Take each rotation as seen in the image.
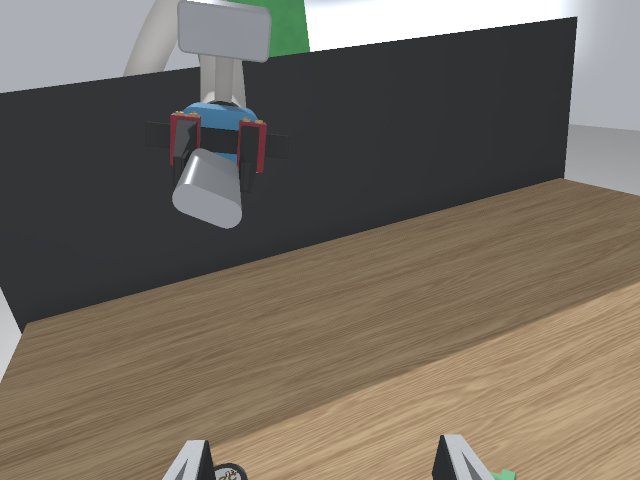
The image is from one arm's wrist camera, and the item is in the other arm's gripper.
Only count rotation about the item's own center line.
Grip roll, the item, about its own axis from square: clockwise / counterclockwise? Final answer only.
clockwise
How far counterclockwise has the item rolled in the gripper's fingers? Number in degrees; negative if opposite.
-19
